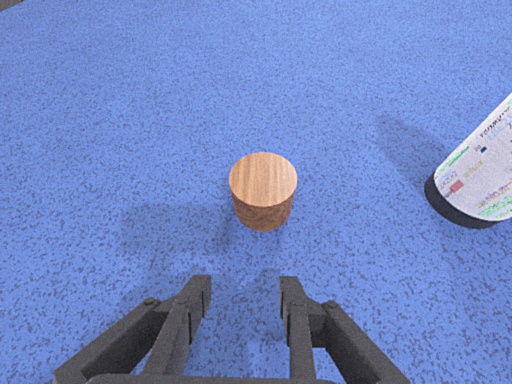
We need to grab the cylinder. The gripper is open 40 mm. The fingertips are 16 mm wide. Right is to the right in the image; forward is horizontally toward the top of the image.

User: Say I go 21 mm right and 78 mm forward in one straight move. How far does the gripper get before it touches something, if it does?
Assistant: About 51 mm
